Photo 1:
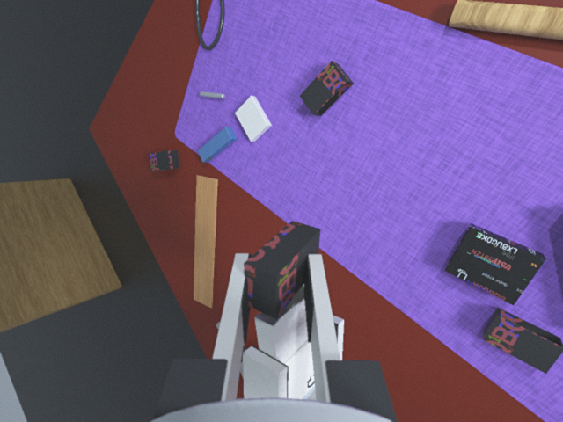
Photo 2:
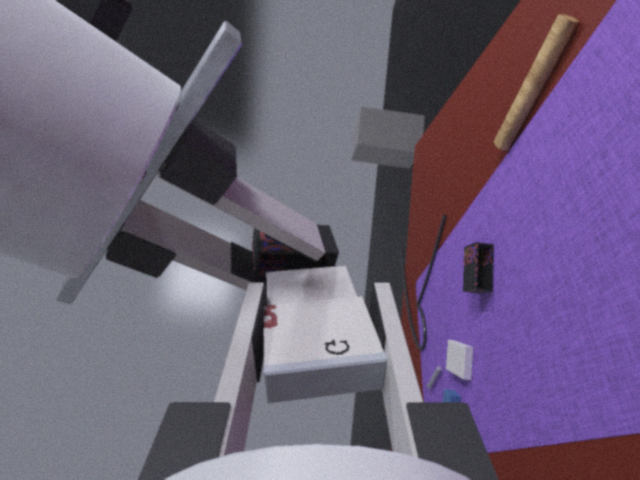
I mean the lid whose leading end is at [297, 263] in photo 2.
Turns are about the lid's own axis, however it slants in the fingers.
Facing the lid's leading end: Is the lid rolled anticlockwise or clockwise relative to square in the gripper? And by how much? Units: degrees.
anticlockwise, 30 degrees

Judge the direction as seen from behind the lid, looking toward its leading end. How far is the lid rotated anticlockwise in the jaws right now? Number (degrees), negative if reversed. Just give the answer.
-30
